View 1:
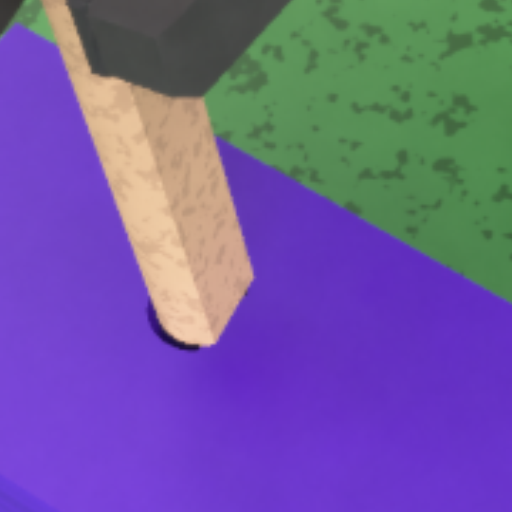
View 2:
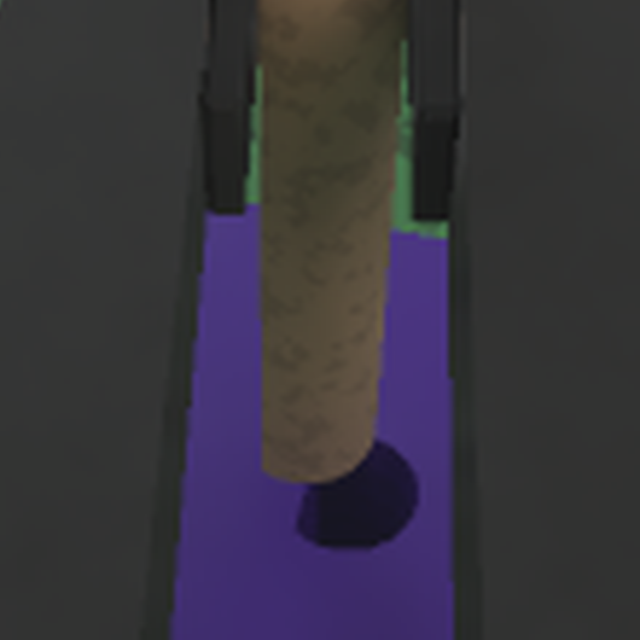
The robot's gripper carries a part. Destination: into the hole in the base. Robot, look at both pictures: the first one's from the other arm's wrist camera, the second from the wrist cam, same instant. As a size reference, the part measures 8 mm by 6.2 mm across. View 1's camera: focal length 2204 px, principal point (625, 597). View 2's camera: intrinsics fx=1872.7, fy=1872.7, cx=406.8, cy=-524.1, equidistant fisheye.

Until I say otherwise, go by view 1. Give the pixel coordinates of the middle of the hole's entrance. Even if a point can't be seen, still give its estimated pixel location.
(199, 306)
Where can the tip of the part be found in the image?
(208, 300)
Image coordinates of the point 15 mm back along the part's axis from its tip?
(170, 183)
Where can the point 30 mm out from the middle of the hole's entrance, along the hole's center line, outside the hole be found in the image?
(117, 61)
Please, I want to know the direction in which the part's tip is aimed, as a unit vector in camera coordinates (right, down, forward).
[0.01, 0.42, 0.91]
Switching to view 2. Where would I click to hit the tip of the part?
(304, 424)
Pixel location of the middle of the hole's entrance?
(347, 490)
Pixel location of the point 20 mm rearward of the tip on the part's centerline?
(310, 213)
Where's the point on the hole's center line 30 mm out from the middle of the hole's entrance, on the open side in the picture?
(366, 174)
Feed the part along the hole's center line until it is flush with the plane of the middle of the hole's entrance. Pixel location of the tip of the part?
(303, 465)
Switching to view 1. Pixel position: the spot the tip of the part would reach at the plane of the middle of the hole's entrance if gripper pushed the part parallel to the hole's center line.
(218, 333)
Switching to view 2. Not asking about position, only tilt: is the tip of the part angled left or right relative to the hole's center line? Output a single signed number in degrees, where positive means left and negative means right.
0.0
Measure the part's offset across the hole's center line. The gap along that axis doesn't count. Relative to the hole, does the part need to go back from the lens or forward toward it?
Forward toward the lens, 1.6 mm.
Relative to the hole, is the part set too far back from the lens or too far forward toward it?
Too far back from the lens, 1.6 mm.
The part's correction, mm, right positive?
2.6 mm
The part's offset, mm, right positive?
-2.6 mm
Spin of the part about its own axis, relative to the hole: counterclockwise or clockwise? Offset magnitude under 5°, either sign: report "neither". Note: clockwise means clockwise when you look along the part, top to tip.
Counterclockwise
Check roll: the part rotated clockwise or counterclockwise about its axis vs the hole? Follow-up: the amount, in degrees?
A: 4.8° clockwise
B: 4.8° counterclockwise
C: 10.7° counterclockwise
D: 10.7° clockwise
C
